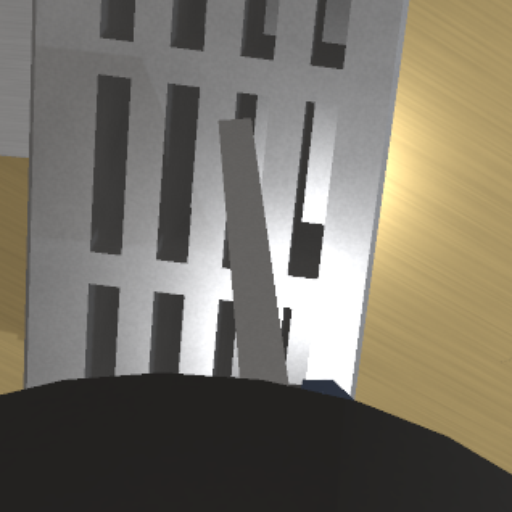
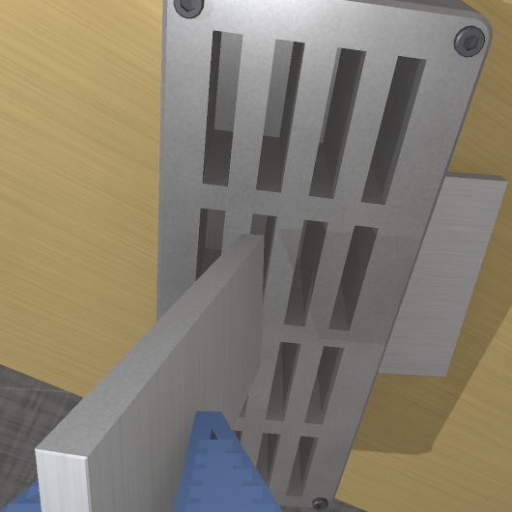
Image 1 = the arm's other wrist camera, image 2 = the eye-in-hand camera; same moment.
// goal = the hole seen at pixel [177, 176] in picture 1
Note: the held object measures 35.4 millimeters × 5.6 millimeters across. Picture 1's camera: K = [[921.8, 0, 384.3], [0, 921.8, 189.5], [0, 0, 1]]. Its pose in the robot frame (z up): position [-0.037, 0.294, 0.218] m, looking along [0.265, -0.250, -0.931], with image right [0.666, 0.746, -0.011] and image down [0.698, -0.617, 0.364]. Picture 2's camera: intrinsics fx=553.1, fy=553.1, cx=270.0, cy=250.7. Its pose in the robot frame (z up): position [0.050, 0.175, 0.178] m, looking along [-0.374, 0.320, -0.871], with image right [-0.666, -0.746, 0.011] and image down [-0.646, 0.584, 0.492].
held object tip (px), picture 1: (240, 202)
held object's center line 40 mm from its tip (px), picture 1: (257, 356)
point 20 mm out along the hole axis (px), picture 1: (153, 206)
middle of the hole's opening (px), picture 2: (304, 276)
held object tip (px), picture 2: (251, 301)
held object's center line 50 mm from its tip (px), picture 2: (186, 408)
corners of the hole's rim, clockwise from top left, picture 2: (304, 219), (328, 222), (305, 326), (283, 324)
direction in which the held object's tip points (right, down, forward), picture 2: [0.19, -0.28, 0.94]
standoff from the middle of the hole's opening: 13 mm
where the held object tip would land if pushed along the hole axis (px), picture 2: (253, 272)
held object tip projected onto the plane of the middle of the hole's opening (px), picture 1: (250, 183)
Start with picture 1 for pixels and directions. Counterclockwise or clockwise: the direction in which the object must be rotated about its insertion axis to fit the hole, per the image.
clockwise
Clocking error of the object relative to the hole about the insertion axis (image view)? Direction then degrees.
CCW 8 deg
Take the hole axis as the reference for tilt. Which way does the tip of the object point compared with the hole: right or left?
Left
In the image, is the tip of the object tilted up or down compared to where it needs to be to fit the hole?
up
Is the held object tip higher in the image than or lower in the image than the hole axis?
lower
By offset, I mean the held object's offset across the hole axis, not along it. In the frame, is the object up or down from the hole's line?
It's down from the line in the frame.
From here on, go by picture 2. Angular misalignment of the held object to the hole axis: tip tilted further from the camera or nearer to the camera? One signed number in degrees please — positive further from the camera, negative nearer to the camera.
18
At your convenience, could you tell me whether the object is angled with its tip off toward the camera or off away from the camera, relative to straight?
Away
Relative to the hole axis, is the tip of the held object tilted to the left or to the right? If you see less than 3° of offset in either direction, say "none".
right
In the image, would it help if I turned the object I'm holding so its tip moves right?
No
